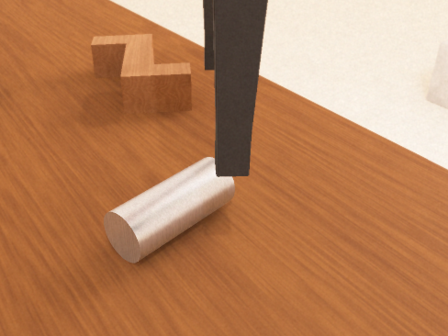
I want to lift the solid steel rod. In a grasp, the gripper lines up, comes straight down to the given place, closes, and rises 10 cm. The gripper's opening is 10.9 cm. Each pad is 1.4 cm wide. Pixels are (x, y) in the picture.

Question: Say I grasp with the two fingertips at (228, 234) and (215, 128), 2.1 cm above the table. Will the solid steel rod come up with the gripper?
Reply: No
